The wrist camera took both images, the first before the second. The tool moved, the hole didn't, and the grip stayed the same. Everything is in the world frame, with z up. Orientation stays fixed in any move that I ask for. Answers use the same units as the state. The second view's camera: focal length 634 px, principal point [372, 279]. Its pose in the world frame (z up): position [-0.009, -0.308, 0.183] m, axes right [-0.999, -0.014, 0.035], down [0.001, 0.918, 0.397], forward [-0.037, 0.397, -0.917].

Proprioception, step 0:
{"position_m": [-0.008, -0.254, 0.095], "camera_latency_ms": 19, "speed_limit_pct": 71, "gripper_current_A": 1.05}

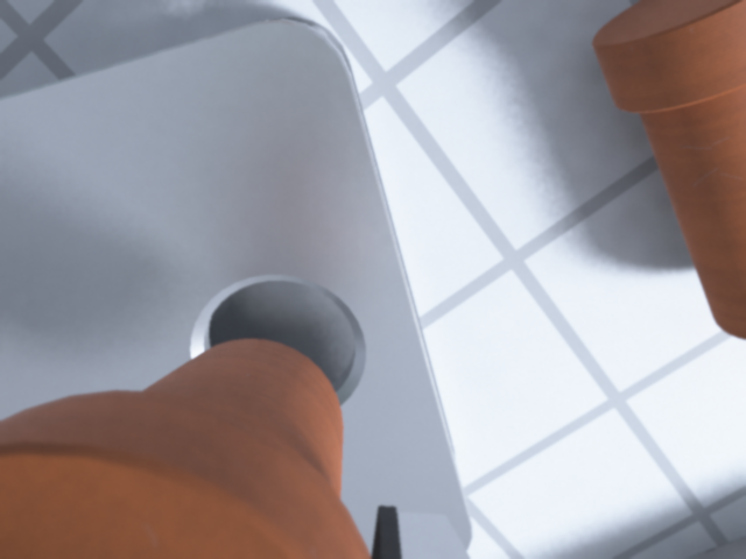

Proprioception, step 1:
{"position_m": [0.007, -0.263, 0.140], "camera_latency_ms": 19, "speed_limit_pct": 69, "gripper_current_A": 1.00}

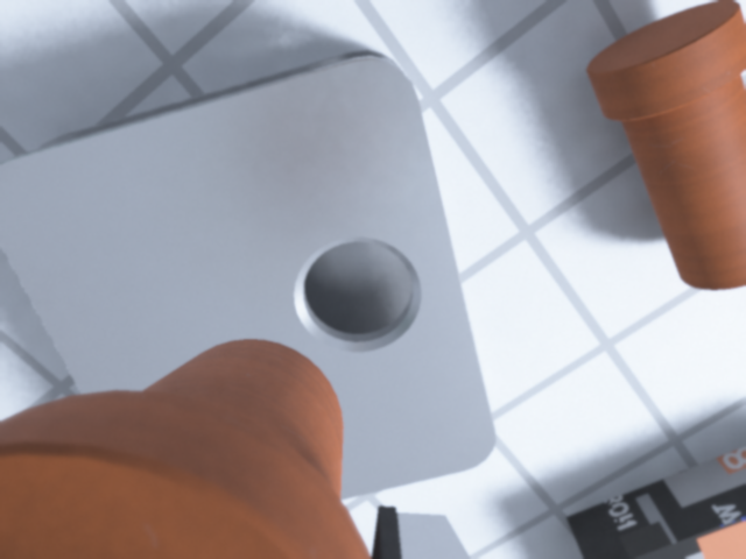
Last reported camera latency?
19 ms

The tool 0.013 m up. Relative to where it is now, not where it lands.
[0.000, 0.000, 0.013]

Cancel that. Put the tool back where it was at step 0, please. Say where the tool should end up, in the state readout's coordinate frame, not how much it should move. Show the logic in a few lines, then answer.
Now at [0.007, -0.263, 0.140]
Move by [-0.015, 0.009, -0.045]
x: 0.007 - 0.015 = -0.008
y: -0.263 + 0.009 = -0.254
z: 0.140 - 0.045 = 0.095
Answer: [-0.008, -0.254, 0.095]
